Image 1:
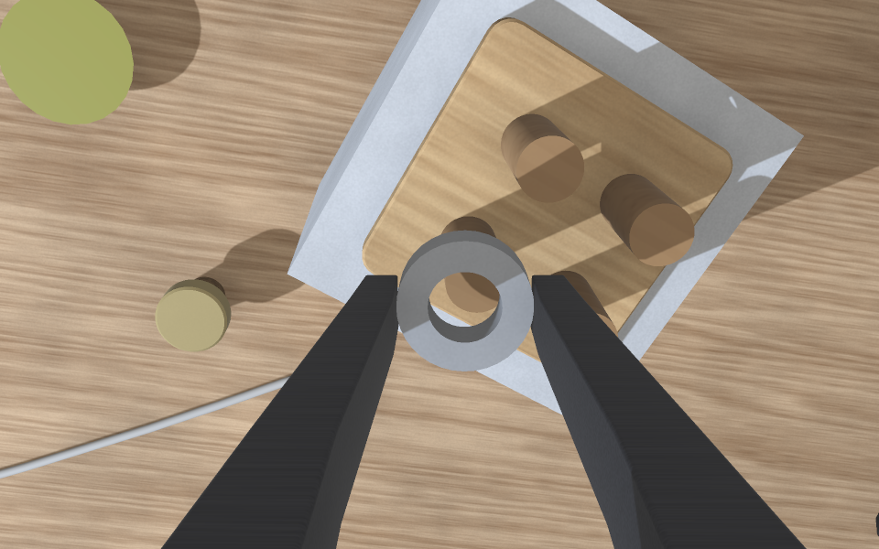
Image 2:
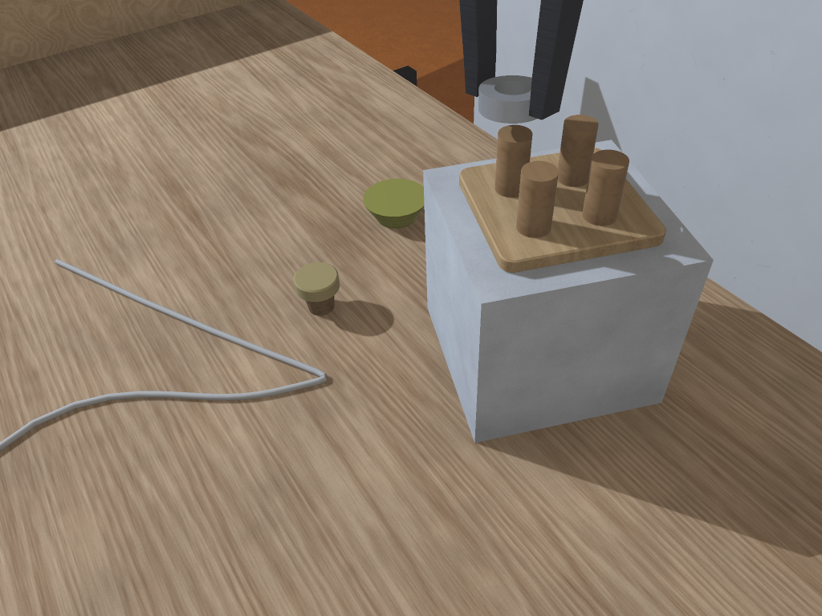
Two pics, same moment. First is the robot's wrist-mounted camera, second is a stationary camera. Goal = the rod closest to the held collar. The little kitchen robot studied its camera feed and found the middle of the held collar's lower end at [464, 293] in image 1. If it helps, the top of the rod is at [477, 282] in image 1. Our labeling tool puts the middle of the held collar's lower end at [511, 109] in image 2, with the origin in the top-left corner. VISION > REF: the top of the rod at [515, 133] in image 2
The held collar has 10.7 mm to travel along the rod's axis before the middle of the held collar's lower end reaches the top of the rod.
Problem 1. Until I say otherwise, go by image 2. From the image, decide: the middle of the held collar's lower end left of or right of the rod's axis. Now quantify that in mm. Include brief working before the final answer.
Leading end at [511, 109], rod at [515, 133]
Gap along the axis ≈ 10.7 mm
Pushed straight on, it lands at [510, 129]
Its miss has a component of 5.4 px left
Scale that way ≈ 2.04 px/mm
Offset = 5.4 / 2.04 = 2.6 mm
So: Left, 2.6 mm
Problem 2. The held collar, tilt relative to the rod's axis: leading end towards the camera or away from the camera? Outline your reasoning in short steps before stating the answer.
Leading end at [511, 109]
10 mm back along its center line: [512, 89]
If it were straight, that would be at [512, 90]
The difference has a component of 0.9 px away from the camera
At about 1.0 px/mm, that's 0.9 / 1.0 = 0.9 mm
Its tail end leans asin(0.9 / 10) = 5° that way, so its leading end points towards the camera
So: Towards
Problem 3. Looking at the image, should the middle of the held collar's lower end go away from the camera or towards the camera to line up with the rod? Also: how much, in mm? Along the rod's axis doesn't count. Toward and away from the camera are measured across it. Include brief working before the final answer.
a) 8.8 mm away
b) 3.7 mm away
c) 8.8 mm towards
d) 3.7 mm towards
Image 2: leading end at [511, 109], rod at [515, 133]
Image 1: leading end at [464, 293], rod at [477, 282]
Let g be the gap along the axis, d the offset away from image 2's camera, and s the offset to the right in image 2
s ≈ -2.6 mm
In image 2 it looks 11.1 mm out along the axis: 0.87 g + 0.5 d = 11.1
In image 1 it looks 1.7 mm out along the axis: 0.37 g - 0.85 d - 0.37 s = 1.7
Solving: g = 10.6 mm, d = 3.7 mm
So: d
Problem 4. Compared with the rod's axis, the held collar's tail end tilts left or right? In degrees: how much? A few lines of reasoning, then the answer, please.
Leading end at [511, 109]
10 mm back along its center line: [512, 89]
If it were straight, that would be at [512, 90]
The difference has a component of 0.2 px left
At about 2.12 px/mm, that's 0.2 / 2.12 = 0.1 mm
Its tail end leans asin(0.1 / 10) = 1° that way, so its leading end points right
So: Left, 1°
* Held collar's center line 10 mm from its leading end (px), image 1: [464, 306]
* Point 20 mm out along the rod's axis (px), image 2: [518, 95]
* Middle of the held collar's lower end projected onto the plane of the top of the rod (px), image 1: [461, 278]
